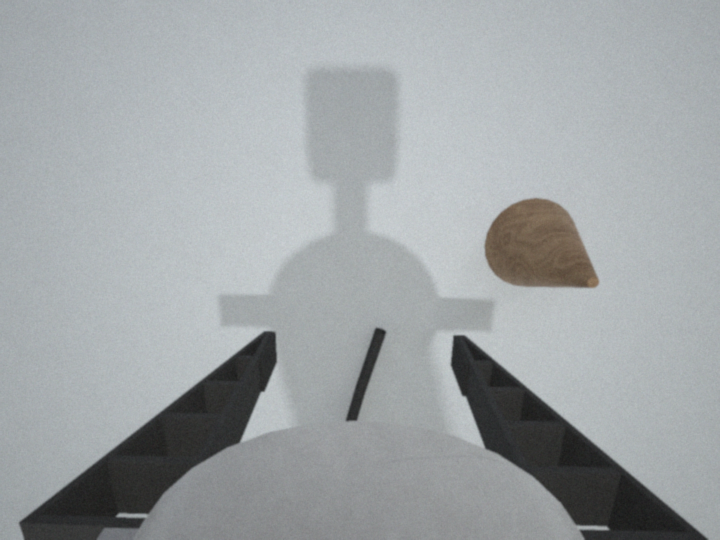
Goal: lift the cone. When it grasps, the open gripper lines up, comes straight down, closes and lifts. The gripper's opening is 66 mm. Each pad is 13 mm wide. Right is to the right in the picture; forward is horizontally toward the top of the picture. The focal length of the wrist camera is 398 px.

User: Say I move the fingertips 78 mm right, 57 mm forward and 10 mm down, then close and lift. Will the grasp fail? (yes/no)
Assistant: yes
